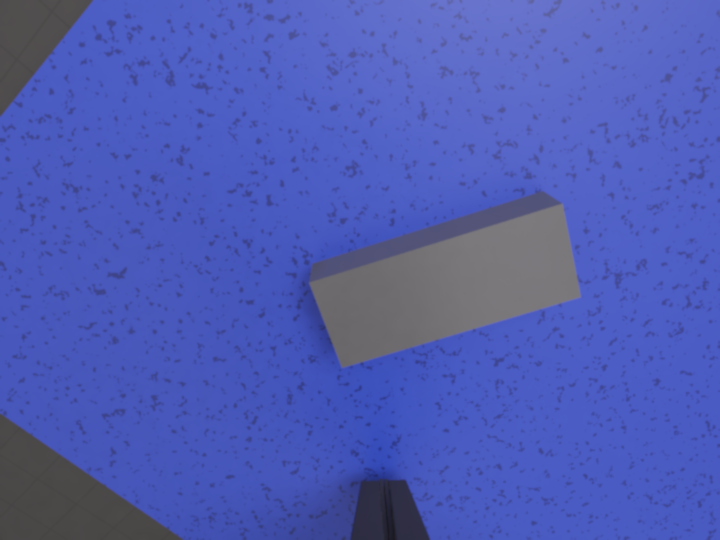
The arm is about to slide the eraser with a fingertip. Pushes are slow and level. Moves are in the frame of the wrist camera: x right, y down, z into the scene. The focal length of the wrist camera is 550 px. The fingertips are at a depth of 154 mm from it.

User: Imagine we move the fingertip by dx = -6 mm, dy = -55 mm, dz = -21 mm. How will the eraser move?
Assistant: It slides, and turns clockwise by about 30° (seen from above).
